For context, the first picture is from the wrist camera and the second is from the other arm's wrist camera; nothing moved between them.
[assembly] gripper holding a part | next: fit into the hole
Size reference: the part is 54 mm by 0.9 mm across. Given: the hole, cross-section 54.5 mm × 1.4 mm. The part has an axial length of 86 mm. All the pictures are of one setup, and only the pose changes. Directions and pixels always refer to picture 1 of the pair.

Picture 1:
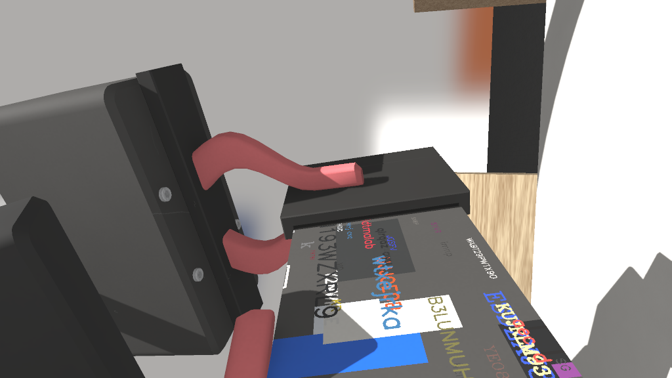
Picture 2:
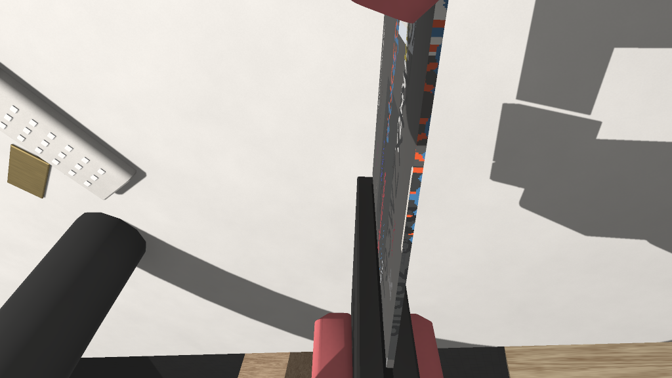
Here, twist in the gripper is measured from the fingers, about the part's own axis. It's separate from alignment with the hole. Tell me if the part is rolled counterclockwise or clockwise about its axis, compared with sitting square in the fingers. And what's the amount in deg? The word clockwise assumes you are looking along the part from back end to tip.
8° counterclockwise
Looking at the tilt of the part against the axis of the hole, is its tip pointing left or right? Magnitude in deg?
0°
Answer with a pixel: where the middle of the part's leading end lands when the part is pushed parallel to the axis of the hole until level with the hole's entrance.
[375, 215]
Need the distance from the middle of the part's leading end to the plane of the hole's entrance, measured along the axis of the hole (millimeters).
2.6

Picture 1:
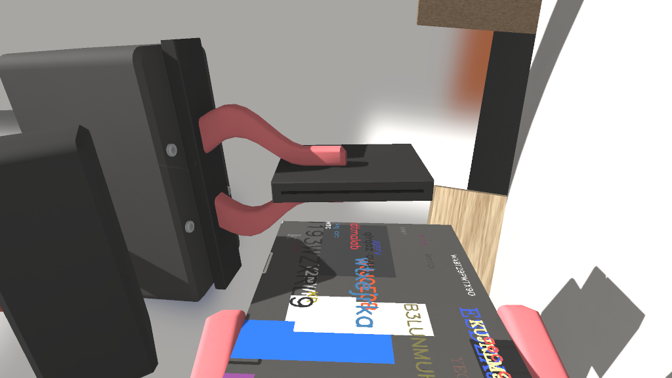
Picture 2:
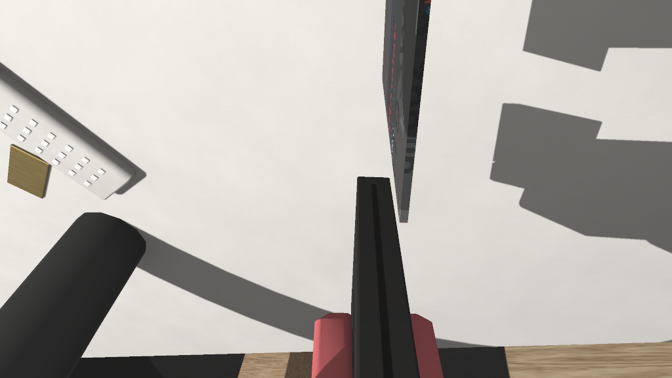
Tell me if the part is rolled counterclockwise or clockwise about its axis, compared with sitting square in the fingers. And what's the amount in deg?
1° clockwise
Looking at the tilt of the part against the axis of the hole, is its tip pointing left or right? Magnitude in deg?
2° right
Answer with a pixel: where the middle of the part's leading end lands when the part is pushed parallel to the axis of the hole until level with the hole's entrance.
[360, 192]
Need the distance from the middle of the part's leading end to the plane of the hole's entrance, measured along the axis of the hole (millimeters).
24.6
